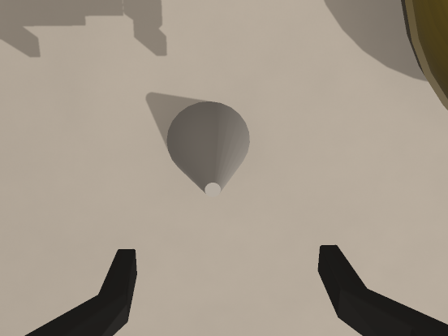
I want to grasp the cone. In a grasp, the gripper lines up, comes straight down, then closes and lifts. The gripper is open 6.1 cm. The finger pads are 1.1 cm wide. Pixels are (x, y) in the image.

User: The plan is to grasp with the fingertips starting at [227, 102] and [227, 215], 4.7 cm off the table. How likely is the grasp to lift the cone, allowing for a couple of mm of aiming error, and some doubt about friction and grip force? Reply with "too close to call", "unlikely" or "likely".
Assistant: too close to call
